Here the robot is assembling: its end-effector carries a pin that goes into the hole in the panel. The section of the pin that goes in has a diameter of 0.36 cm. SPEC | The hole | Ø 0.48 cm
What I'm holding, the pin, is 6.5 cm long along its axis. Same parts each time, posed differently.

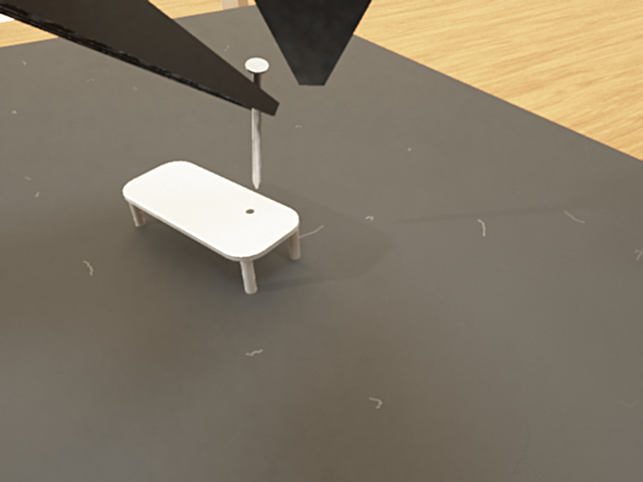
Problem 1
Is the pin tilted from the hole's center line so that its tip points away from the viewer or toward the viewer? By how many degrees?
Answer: away, 17°
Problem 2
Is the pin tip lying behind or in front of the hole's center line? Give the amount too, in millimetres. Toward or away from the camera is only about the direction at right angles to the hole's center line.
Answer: behind, 4 mm
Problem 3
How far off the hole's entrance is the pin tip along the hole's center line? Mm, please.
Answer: 9 mm

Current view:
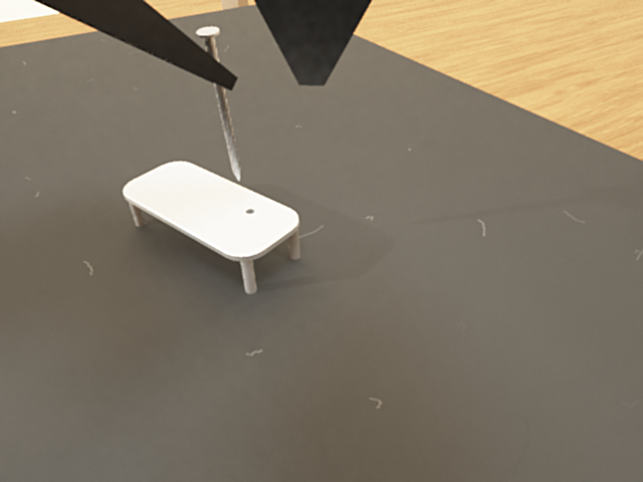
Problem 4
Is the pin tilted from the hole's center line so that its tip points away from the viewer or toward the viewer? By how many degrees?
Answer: away, 4°
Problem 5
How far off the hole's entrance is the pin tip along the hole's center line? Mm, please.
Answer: 17 mm

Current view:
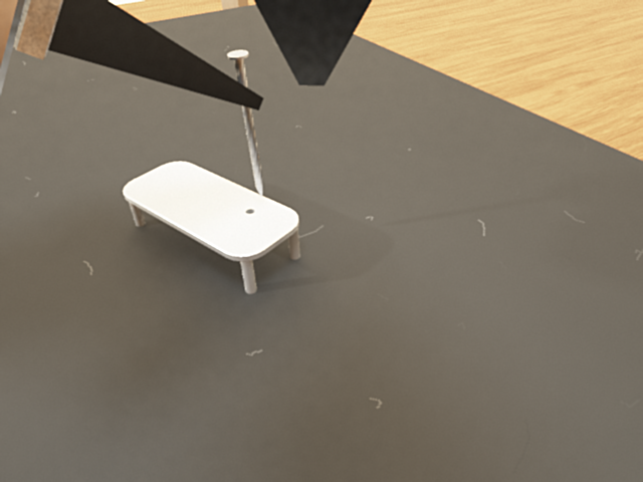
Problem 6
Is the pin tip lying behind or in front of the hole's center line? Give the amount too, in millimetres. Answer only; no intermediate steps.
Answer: behind, 3 mm
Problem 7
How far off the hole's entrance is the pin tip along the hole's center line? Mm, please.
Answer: 6 mm

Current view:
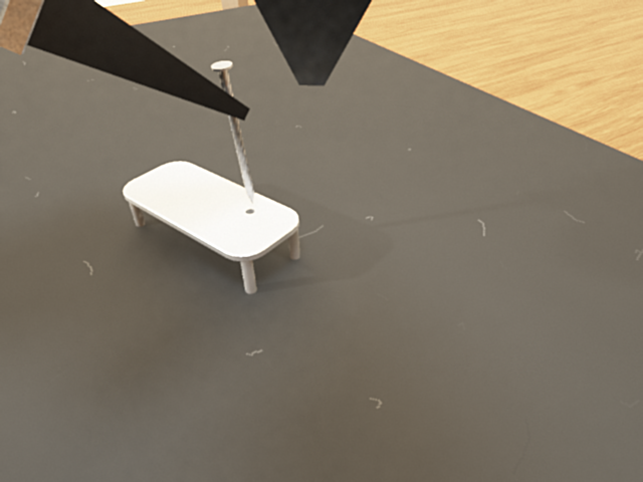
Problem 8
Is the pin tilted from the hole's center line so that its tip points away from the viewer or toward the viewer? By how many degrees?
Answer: away, 1°
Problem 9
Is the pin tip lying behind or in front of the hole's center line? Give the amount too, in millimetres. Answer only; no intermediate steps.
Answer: behind, 3 mm
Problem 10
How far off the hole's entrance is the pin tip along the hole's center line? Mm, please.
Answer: 2 mm

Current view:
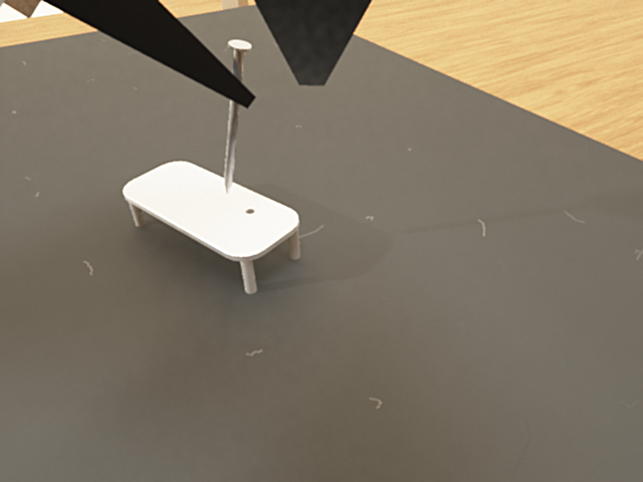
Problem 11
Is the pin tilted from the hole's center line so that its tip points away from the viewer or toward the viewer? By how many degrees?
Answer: away, 4°
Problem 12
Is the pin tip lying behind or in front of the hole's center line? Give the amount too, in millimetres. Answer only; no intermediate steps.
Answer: in front, 5 mm
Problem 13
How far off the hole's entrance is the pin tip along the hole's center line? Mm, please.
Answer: 14 mm

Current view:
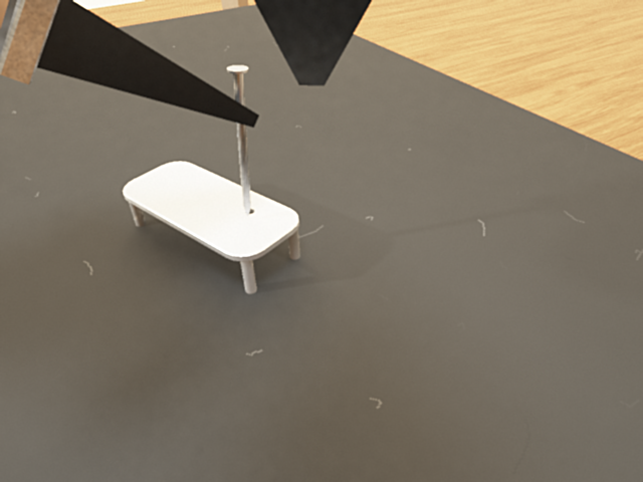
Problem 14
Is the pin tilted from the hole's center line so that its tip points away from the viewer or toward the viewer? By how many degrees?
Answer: toward, 4°
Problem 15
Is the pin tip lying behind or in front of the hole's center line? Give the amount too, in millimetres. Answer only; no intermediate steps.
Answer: in front, 6 mm
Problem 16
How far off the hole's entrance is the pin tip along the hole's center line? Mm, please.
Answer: 2 mm

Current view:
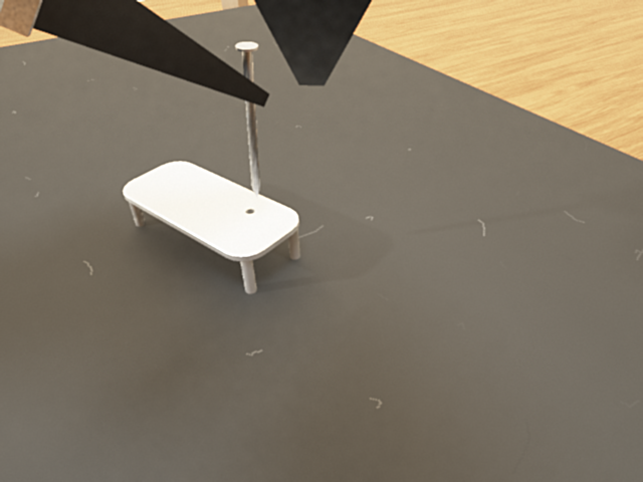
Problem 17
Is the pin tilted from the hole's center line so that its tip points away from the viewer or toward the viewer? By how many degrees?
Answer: away, 1°
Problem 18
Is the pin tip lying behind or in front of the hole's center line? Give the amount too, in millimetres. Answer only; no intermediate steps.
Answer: in front, 7 mm
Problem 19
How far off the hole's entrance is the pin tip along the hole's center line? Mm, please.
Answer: 12 mm

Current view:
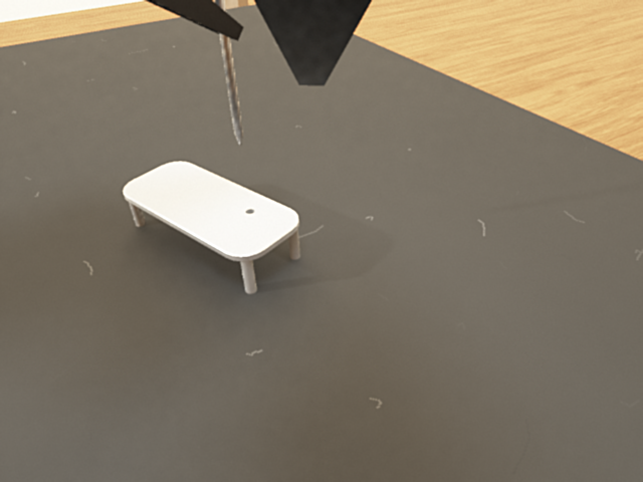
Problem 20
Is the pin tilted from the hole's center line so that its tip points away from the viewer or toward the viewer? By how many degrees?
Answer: 0°
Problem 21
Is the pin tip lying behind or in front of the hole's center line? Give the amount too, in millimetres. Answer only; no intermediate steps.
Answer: 0 mm
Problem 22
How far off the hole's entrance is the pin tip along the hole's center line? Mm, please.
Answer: 34 mm
